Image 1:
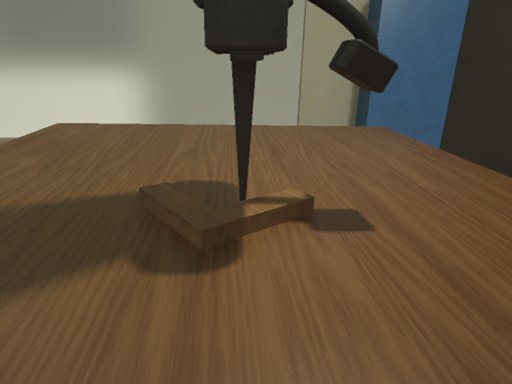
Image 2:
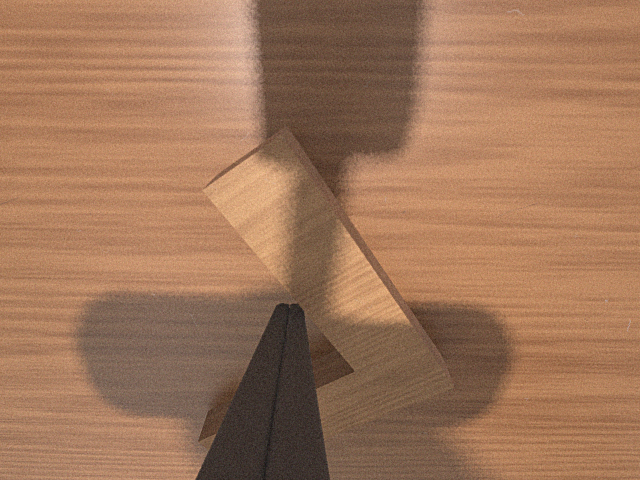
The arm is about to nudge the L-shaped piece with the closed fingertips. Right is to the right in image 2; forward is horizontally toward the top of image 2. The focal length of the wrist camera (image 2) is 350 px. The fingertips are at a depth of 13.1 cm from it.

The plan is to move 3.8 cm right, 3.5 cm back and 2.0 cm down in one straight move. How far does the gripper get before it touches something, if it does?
About 0.4 cm
